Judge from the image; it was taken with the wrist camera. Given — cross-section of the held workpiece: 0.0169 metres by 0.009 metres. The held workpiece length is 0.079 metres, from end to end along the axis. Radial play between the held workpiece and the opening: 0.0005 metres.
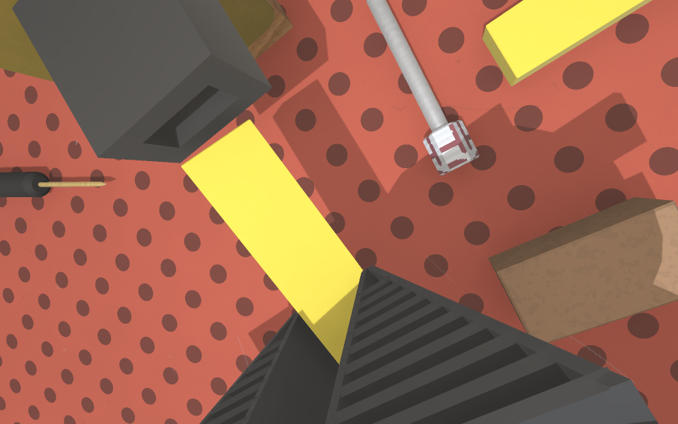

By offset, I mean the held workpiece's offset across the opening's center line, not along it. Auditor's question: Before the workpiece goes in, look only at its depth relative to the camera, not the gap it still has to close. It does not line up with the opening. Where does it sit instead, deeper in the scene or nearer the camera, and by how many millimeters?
Deeper in the scene, 7 mm

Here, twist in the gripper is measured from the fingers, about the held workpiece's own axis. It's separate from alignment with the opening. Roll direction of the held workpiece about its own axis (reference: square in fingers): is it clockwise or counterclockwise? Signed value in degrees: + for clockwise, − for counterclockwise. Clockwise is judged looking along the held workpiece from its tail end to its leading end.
28

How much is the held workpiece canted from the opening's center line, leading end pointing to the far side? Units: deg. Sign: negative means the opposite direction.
-10

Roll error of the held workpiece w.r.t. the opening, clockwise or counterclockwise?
clockwise

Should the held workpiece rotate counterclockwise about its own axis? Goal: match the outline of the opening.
yes

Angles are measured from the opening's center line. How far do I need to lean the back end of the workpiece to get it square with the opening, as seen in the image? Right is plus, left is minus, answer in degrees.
-7°

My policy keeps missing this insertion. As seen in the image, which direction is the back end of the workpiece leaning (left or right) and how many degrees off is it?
Right, 7 degrees

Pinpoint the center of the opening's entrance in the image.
(192, 119)

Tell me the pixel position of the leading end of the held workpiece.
(218, 145)

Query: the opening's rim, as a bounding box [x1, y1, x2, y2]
[142, 85, 239, 147]

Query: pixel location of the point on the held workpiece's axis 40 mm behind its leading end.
(327, 287)

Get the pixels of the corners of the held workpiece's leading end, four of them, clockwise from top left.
(180, 165), (249, 118), (251, 128), (189, 170)

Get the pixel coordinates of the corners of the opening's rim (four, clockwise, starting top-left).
(142, 143), (208, 85), (239, 97), (179, 147)

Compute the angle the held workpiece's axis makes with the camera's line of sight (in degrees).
78°

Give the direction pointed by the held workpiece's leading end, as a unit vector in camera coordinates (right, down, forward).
[-0.59, -0.80, -0.14]

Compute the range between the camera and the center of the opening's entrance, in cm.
7.8 cm

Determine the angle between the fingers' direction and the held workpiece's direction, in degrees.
73°

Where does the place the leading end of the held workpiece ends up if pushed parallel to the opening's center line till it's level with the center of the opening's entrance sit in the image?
(209, 130)

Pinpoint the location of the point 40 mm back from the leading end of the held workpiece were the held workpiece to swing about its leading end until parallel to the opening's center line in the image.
(313, 304)
